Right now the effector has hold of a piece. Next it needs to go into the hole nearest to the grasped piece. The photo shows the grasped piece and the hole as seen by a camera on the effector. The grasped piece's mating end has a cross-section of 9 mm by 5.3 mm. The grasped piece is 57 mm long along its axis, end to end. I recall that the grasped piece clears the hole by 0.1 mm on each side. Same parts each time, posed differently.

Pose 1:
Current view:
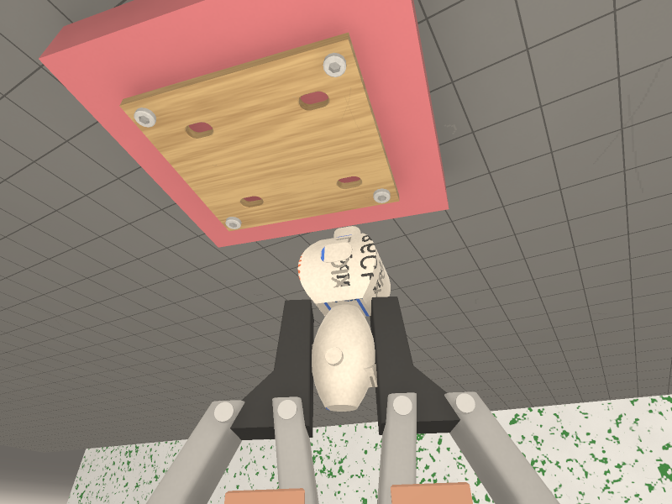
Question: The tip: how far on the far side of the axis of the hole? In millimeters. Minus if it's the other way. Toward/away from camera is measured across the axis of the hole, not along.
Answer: 0.0
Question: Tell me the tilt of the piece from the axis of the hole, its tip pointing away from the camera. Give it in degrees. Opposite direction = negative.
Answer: 0

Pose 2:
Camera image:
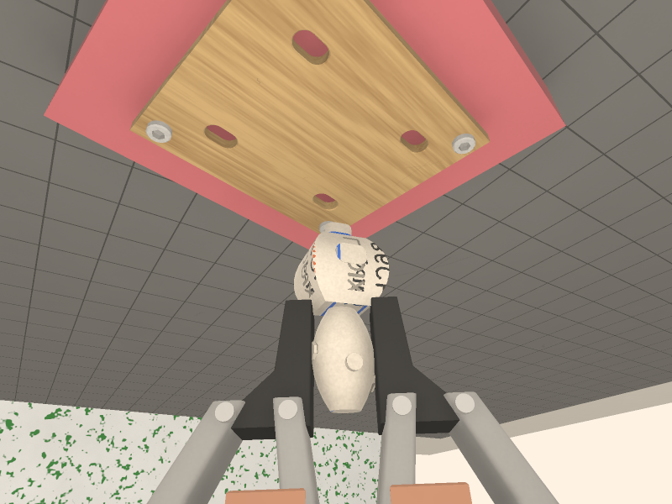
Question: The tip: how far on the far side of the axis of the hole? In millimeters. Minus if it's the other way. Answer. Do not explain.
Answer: +3.9
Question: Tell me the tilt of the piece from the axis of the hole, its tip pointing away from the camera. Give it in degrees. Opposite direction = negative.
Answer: -5

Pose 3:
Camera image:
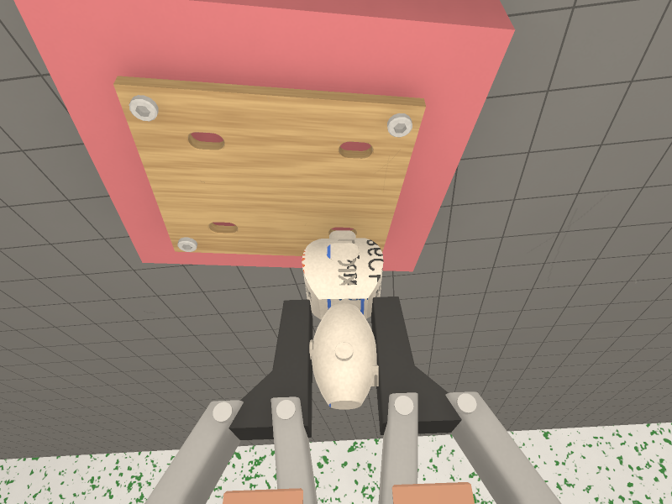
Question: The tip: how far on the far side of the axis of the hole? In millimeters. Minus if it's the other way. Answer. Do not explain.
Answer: 0.0
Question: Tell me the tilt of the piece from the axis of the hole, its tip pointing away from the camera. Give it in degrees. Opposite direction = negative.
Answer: +3

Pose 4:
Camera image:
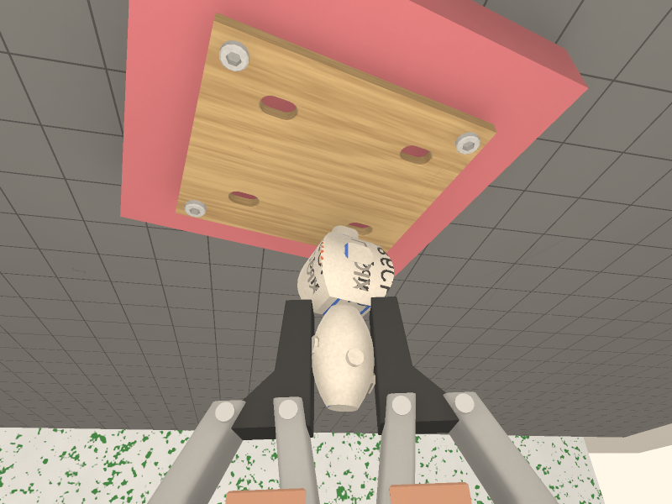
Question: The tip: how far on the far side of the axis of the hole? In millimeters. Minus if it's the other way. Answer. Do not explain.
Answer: -2.2
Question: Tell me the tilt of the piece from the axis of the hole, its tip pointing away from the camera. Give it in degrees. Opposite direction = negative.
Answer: 0

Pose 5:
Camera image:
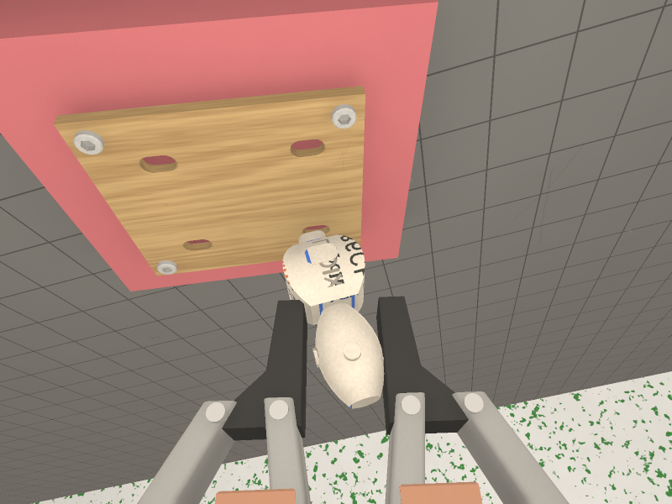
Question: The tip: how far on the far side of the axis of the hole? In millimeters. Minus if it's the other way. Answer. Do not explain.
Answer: -0.8
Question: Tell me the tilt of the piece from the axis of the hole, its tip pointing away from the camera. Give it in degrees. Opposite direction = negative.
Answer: +1

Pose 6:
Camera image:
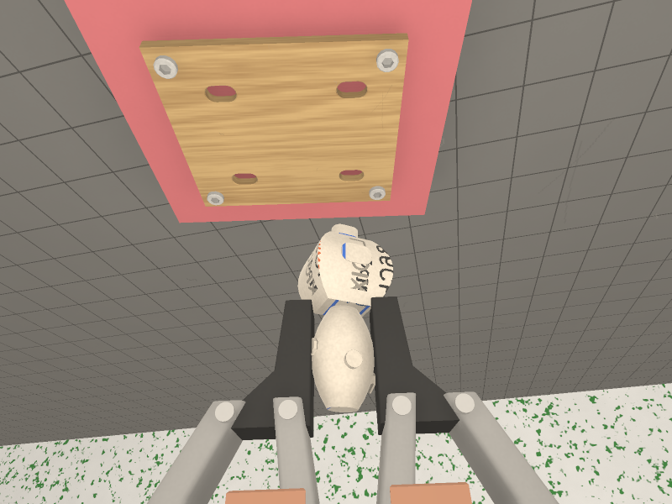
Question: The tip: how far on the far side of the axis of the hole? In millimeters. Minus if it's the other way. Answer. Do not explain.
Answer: -2.3
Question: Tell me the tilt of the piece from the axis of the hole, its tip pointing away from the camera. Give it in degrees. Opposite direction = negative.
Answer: -3

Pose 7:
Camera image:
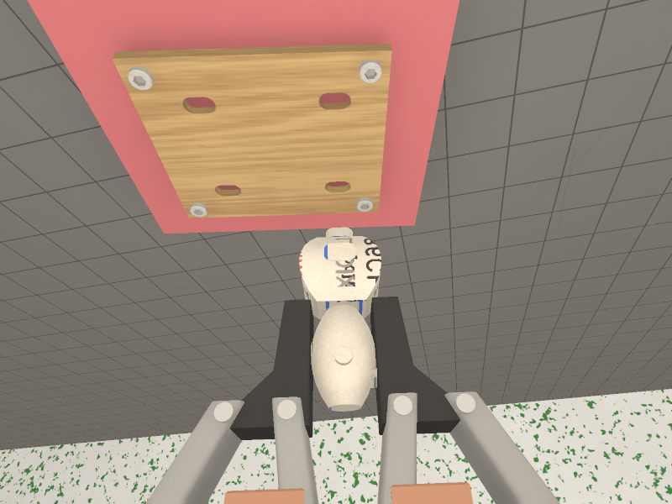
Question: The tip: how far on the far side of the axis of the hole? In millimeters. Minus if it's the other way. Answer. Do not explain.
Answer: 0.0
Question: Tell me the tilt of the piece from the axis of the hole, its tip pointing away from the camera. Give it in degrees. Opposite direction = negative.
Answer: 0

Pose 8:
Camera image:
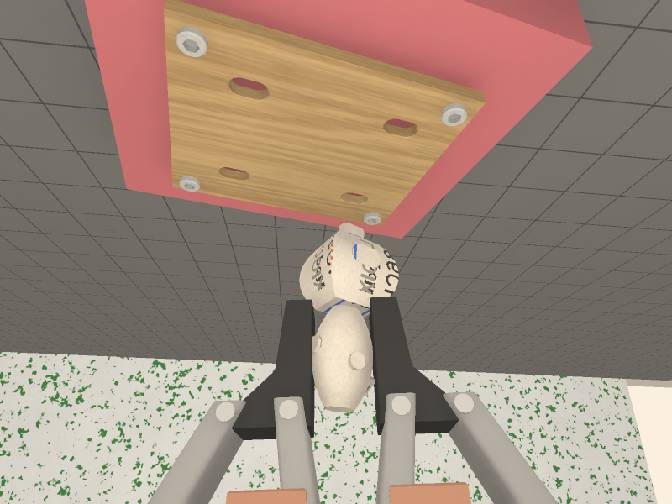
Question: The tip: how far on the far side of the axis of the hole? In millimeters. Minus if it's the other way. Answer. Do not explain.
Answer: +2.5
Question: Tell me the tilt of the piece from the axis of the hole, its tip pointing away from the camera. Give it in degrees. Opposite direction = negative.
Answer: +6
